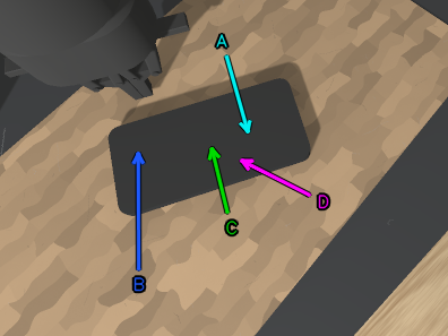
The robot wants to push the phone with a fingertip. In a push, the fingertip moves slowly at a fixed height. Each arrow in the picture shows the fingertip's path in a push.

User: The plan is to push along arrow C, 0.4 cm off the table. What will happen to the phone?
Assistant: It slides along with almost no turn.
